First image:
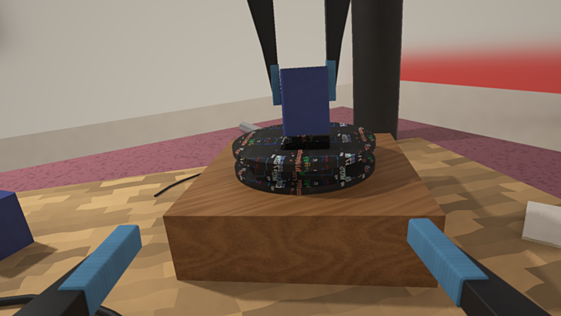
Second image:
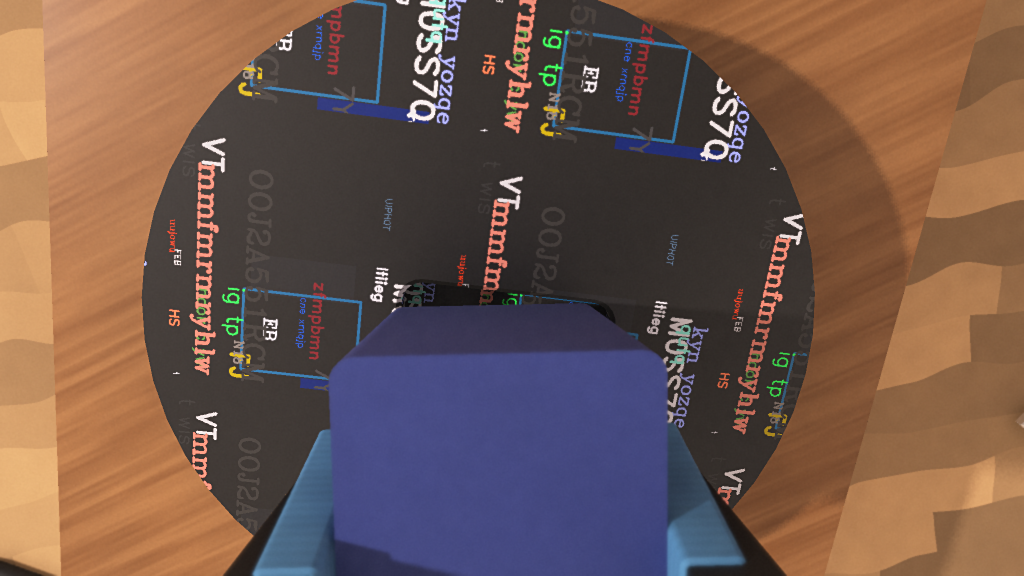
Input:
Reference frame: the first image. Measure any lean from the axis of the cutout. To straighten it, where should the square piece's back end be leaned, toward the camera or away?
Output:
It should be leaned toward the camera.

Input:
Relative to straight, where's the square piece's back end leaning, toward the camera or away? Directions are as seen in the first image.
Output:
It's leaning away from the camera.
